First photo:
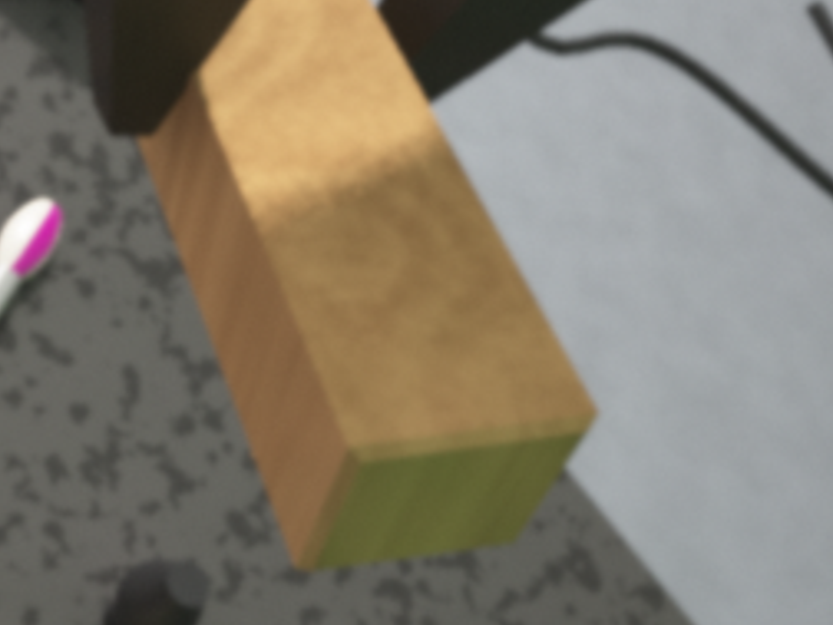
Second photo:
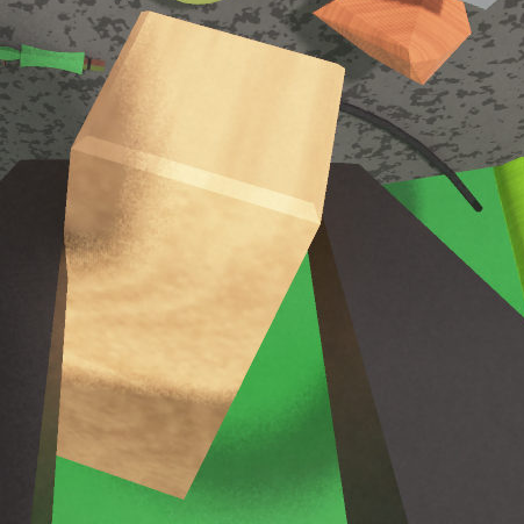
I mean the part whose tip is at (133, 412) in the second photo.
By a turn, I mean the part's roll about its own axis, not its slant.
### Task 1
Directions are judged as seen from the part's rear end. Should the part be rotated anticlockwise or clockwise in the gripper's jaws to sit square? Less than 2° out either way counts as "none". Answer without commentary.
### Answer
anticlockwise
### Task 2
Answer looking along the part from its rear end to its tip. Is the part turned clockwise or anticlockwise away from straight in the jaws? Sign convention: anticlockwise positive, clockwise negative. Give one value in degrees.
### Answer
-16.2
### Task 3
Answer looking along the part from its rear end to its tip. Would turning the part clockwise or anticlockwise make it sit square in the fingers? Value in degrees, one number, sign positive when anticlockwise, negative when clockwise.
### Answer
+16.2
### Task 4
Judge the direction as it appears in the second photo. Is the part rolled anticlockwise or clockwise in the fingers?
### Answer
clockwise
